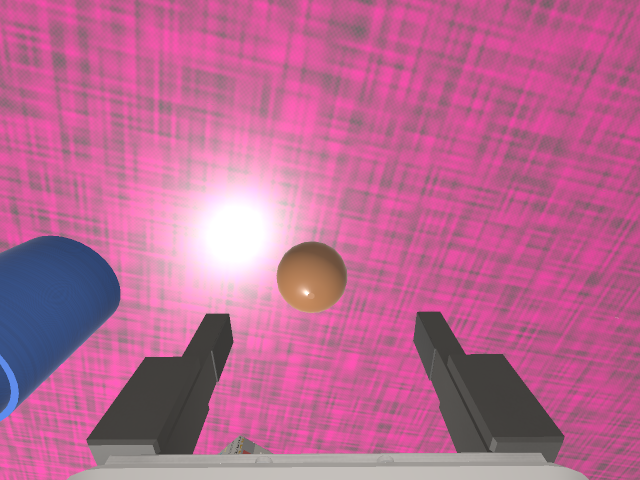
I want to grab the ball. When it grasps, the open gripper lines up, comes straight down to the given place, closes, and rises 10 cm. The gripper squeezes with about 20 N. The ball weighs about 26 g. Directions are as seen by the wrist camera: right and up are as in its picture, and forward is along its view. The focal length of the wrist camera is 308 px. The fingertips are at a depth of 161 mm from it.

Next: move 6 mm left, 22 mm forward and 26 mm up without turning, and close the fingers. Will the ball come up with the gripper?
Yes.

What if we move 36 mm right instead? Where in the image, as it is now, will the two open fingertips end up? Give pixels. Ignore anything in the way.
(300, 328) and (483, 326)

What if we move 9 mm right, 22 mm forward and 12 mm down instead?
(257, 337) and (419, 336)

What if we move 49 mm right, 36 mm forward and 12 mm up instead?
(324, 293) and (474, 292)

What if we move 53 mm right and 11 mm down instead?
(332, 348) and (516, 346)

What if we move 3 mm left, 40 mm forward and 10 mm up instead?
(243, 294) and (390, 293)

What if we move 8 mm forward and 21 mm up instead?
(235, 286) and (410, 284)

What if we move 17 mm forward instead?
(239, 319) and (405, 318)
